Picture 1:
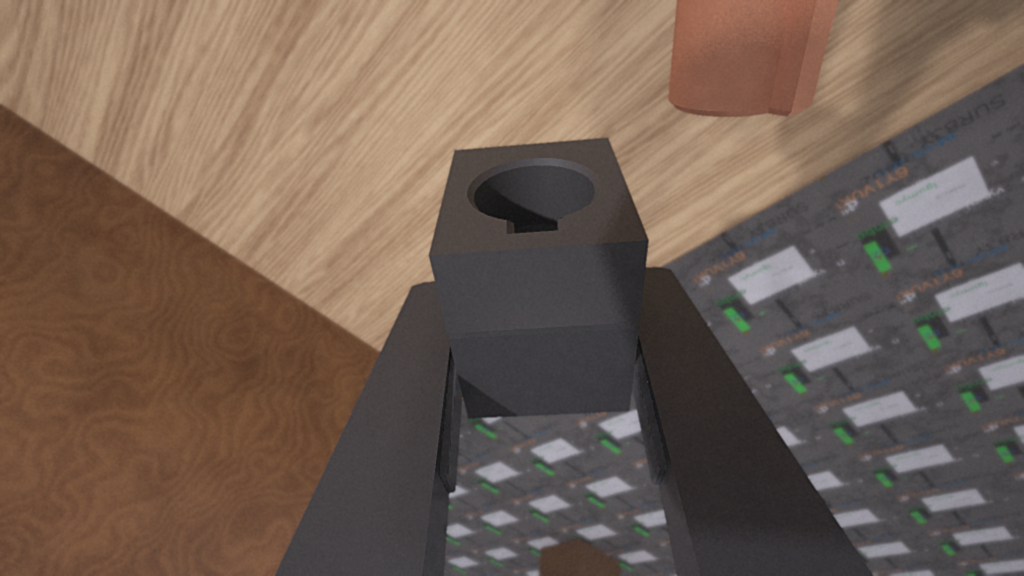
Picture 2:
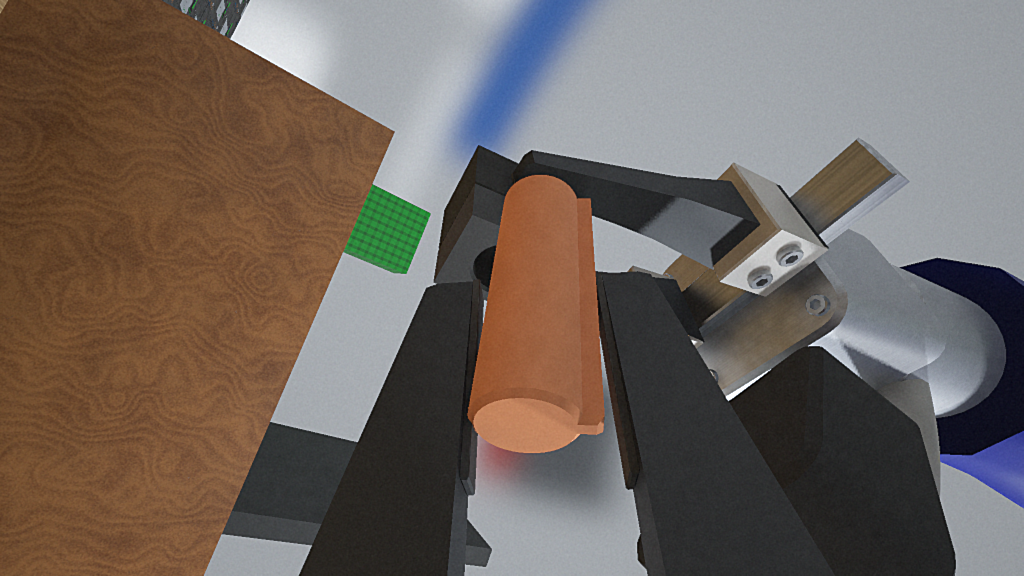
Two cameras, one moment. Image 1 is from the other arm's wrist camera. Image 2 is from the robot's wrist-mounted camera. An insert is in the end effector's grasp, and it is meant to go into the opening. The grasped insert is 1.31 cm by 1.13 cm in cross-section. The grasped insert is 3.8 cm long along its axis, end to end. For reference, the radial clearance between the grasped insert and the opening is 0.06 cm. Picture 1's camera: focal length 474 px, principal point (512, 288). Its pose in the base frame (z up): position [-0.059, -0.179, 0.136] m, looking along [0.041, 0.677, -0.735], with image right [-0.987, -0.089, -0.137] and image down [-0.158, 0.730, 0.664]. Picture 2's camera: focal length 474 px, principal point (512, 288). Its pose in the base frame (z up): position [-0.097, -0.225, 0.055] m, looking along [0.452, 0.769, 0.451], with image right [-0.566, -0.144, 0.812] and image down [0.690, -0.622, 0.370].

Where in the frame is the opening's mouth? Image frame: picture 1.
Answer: (533, 186)
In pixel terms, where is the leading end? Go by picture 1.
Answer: (726, 104)
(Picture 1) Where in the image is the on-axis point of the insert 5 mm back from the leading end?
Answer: (735, 47)
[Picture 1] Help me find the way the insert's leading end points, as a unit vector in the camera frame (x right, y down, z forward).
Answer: [0.09, 0.83, 0.55]
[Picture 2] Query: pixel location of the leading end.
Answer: (540, 205)
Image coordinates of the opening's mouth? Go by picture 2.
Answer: (505, 271)
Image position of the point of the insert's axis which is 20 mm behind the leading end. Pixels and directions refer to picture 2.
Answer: (534, 296)
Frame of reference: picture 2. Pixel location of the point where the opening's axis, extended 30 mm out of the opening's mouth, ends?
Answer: (504, 414)
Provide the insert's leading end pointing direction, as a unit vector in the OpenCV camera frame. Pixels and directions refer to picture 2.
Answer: [0.08, -0.69, 0.72]
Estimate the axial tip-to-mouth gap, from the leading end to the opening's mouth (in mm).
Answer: 5.3
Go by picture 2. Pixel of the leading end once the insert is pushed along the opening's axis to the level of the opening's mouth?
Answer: (539, 185)
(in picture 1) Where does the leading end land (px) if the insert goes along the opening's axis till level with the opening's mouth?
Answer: (717, 154)
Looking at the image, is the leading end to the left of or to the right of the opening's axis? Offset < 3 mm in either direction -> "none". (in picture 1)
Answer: right
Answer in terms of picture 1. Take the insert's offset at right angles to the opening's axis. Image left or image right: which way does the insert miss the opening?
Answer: Image right
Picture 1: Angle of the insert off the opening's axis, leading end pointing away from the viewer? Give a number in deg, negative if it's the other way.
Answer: -6
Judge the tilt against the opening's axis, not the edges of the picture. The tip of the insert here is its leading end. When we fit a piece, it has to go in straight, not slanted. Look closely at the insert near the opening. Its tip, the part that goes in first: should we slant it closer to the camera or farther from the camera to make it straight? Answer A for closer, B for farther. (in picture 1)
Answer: B
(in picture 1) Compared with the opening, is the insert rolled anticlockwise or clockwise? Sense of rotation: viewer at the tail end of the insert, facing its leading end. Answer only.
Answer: anticlockwise
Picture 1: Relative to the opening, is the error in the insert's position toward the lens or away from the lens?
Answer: Away from the lens
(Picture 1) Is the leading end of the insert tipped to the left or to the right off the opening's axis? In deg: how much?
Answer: 1 deg right
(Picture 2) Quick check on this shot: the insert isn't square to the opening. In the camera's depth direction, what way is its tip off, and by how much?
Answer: Away from the camera, 3°
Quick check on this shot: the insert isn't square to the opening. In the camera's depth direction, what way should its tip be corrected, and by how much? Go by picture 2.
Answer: Toward the camera, 3°
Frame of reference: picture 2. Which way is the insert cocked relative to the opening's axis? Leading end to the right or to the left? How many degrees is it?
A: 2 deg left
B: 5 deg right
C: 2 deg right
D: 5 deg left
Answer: B
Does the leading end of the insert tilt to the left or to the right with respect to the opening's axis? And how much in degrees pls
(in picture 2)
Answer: 5 deg right
